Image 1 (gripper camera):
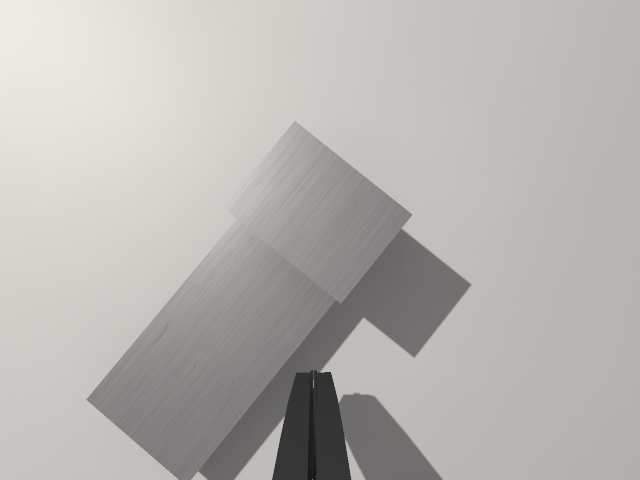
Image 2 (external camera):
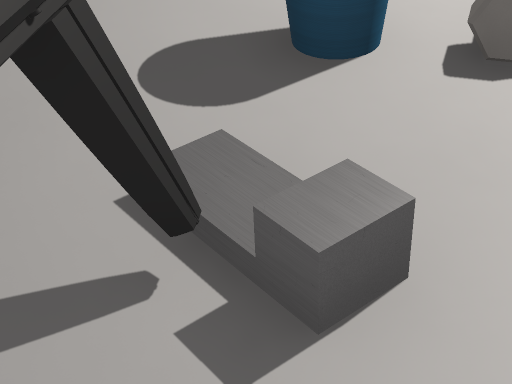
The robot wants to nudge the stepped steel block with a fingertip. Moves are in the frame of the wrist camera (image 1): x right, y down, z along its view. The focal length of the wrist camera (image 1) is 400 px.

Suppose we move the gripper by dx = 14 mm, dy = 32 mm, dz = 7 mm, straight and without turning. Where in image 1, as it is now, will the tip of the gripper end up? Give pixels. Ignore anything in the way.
(351, 457)

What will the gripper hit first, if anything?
Nothing
